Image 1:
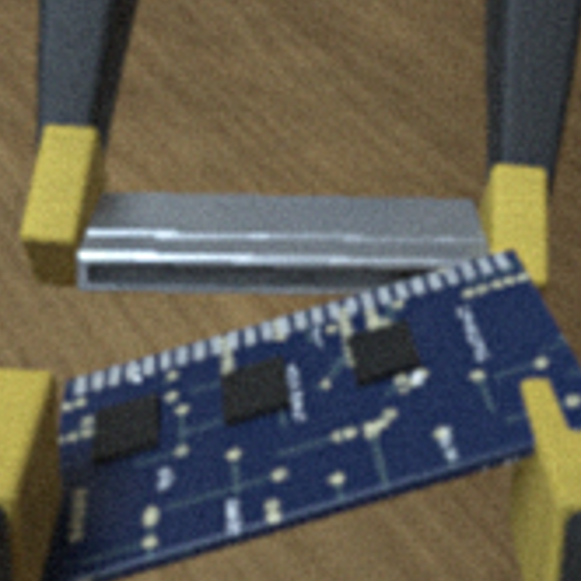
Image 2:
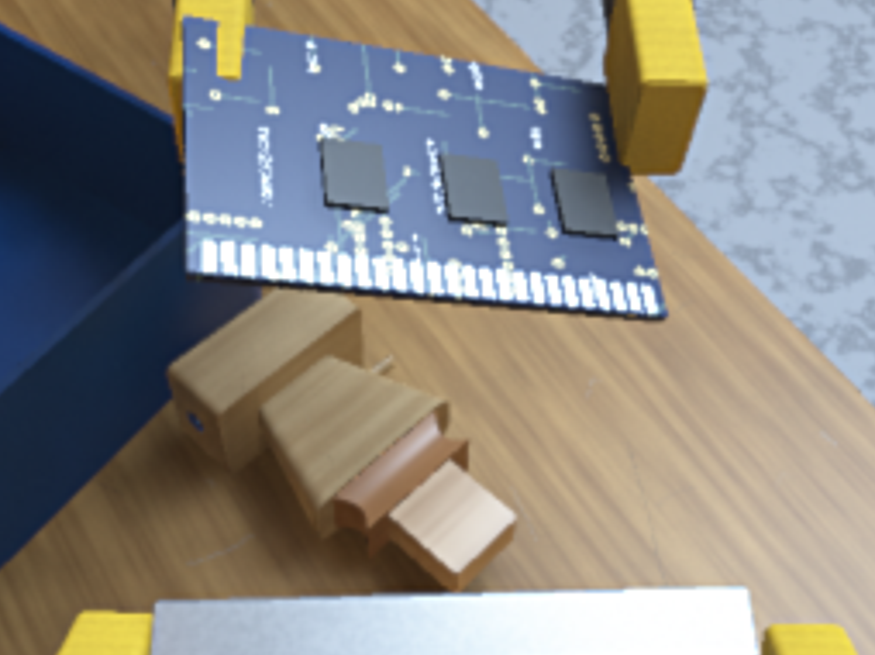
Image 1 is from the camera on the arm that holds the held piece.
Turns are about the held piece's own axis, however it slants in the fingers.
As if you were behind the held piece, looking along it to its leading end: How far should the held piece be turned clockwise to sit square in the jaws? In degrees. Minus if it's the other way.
17
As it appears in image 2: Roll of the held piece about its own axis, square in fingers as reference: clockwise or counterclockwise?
Clockwise
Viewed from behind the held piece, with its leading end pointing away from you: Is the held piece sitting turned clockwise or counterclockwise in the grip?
Counterclockwise
